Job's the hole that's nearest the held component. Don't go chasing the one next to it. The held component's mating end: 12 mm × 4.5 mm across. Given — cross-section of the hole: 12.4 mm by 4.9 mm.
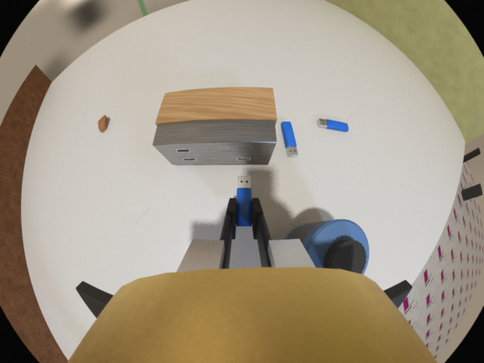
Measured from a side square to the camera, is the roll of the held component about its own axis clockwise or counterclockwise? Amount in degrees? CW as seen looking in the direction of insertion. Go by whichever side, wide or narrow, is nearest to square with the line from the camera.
Hard to tell from this view: somewhere between 27 deg clockwise and 11 deg counterclockwise. A closer look or another angle would help.

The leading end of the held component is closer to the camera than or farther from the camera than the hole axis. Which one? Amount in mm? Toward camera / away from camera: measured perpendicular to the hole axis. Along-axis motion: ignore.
Unclear from this view: somewhere between 13.0 mm closer and 1.0 mm closer. I'd look again from closer, or from another side.

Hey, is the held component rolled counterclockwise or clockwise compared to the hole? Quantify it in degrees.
Hard to tell from this view: somewhere between 23 deg clockwise and 15 deg counterclockwise. I'd look again from closer, or from another side.

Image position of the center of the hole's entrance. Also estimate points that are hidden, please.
(243, 159)

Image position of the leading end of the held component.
(244, 176)

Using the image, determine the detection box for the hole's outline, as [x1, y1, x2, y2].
[237, 158, 249, 160]

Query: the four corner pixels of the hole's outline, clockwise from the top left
(237, 158), (249, 158), (249, 160), (237, 160)

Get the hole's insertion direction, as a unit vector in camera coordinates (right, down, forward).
[0.01, -0.96, 0.27]

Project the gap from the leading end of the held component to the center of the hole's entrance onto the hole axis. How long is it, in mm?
20.4 mm

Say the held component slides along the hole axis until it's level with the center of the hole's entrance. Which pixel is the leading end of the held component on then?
(244, 157)
